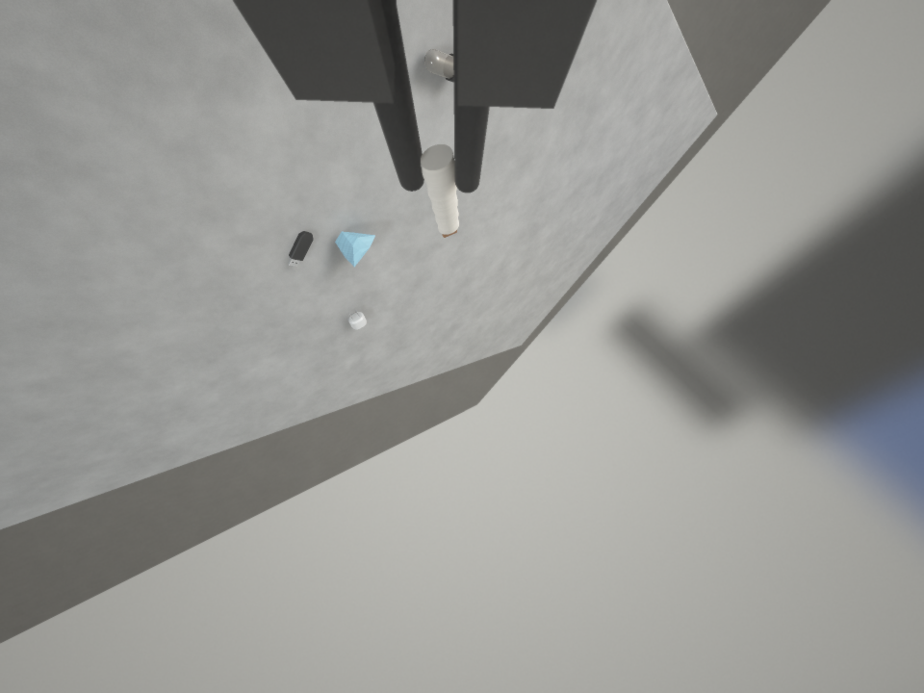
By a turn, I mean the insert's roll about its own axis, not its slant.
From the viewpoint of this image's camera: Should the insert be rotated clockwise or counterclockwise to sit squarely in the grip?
Clockwise
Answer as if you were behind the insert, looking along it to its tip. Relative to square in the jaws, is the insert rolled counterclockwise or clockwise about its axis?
Counterclockwise
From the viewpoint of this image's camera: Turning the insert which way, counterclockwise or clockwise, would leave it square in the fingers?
Clockwise
